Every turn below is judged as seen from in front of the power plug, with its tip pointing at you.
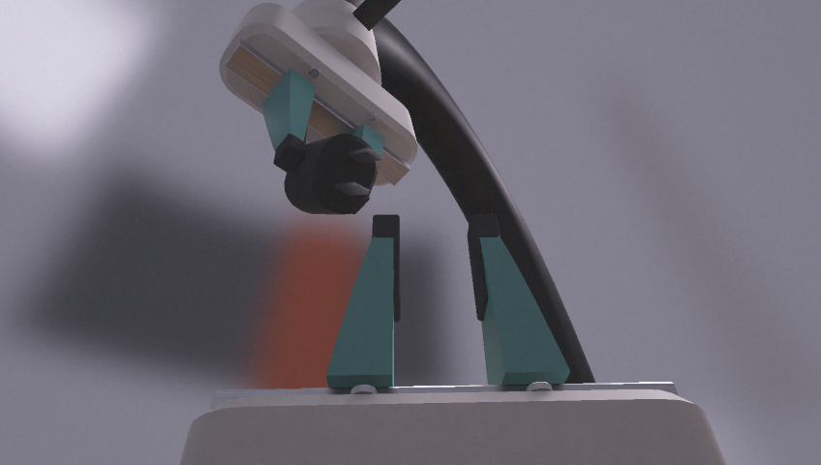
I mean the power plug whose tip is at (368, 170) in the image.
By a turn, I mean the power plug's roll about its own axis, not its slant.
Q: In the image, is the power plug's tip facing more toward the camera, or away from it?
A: Toward
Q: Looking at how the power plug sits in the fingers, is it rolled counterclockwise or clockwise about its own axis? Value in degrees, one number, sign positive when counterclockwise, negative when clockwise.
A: +6
